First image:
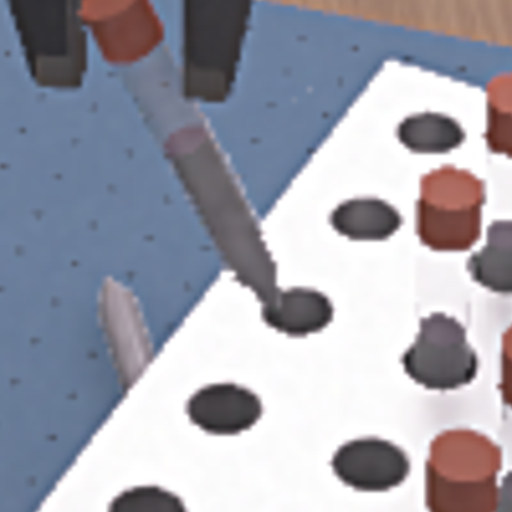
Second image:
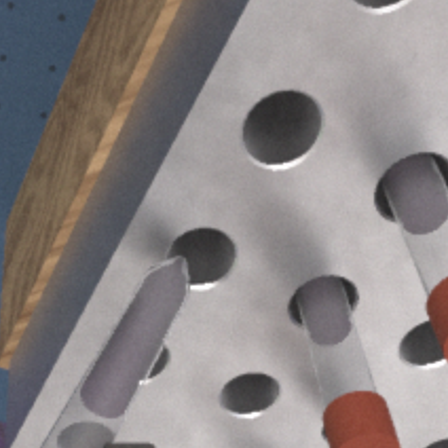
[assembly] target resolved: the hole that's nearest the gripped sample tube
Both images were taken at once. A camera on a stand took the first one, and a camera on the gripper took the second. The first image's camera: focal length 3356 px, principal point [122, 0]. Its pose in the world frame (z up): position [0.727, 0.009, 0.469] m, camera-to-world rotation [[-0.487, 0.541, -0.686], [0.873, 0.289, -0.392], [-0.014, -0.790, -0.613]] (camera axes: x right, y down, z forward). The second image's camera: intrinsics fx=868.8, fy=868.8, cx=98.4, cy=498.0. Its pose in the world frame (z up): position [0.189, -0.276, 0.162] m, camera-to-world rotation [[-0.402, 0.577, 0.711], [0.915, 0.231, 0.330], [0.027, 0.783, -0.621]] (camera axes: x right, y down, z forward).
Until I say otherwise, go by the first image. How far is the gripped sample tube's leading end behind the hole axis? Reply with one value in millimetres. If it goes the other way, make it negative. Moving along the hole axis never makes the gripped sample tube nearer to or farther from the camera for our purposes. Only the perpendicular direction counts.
0
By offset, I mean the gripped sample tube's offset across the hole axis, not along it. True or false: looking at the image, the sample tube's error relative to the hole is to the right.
False
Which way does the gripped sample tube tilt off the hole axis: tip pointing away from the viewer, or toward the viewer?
toward
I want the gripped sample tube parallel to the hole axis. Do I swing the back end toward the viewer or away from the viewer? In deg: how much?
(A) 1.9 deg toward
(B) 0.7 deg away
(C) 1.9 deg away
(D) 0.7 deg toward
A
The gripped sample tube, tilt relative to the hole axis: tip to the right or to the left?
right
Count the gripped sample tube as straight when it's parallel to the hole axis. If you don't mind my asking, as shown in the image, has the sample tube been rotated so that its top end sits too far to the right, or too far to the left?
Its top end sits 23.0° too far to the left.
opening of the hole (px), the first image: [297, 310]
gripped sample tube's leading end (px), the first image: [274, 305]
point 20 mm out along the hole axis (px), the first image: [299, 235]
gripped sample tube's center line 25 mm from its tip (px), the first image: [226, 215]
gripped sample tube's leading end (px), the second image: [180, 261]
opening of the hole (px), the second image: [201, 259]
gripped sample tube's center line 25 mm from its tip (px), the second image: [140, 332]
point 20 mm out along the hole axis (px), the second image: [211, 320]
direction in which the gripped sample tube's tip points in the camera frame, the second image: [0.37, -0.72, 0.59]
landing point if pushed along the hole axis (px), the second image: [180, 259]
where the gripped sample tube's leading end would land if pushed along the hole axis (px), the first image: [274, 308]
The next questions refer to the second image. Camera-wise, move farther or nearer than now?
Farther
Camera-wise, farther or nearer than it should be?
Nearer
